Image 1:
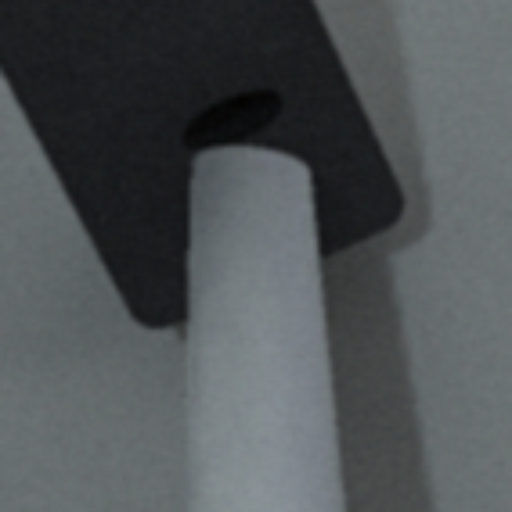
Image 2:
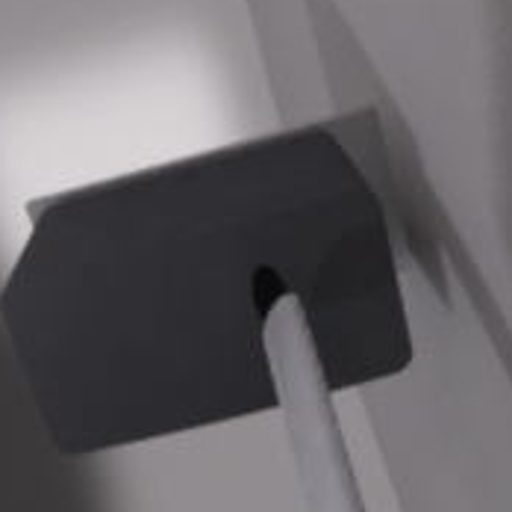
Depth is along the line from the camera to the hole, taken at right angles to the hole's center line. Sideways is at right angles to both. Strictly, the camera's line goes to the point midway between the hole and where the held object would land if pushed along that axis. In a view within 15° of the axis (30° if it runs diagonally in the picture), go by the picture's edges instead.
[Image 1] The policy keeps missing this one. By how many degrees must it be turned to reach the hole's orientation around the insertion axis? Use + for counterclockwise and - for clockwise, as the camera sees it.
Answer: 25°
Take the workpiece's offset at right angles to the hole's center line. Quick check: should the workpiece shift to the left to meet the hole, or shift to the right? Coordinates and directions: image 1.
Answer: It should shift to the right.
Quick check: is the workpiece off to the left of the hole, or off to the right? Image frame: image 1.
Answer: It's off to the left.
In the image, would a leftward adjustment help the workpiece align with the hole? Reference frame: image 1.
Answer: No
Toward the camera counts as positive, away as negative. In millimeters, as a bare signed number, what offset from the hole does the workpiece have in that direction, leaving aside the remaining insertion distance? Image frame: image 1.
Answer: -0.8
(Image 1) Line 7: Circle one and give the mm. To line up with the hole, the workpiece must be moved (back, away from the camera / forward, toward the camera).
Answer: Forward, toward the camera, 0.8 mm
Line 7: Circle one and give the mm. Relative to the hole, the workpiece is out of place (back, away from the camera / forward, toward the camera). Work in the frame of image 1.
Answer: Back, away from the camera, 0.8 mm
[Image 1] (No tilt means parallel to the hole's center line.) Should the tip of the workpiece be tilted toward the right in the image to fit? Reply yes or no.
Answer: no
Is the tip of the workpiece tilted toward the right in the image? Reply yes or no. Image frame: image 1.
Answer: yes
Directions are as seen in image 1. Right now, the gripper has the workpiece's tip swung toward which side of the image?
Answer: Right
